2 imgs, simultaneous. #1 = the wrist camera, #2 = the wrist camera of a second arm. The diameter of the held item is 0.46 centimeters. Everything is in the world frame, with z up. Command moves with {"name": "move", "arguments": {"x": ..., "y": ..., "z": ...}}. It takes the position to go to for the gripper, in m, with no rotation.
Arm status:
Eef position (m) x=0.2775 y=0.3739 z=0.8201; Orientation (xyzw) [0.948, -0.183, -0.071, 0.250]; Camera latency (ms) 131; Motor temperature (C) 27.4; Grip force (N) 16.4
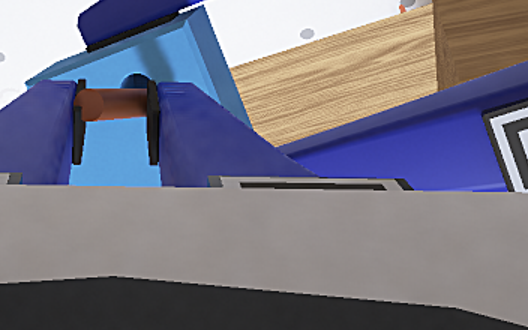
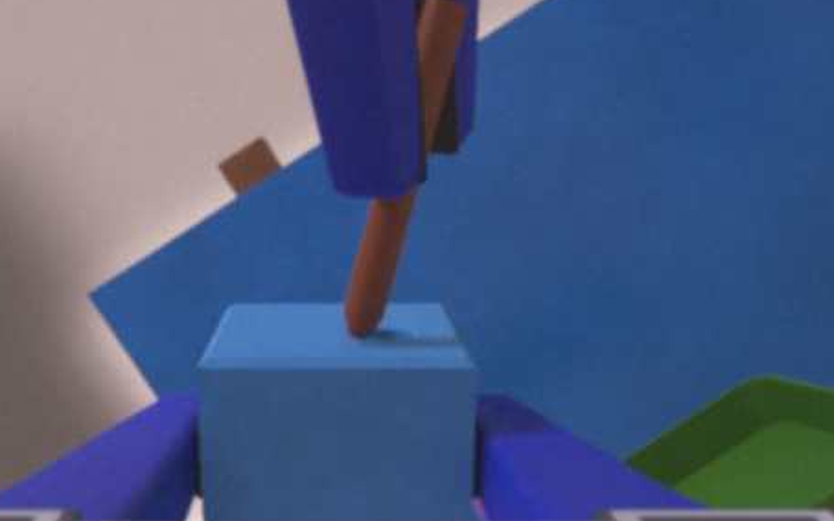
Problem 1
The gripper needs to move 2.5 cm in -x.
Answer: {"name": "move", "arguments": {"x": 0.2525, "y": 0.3739, "z": 0.8201}}
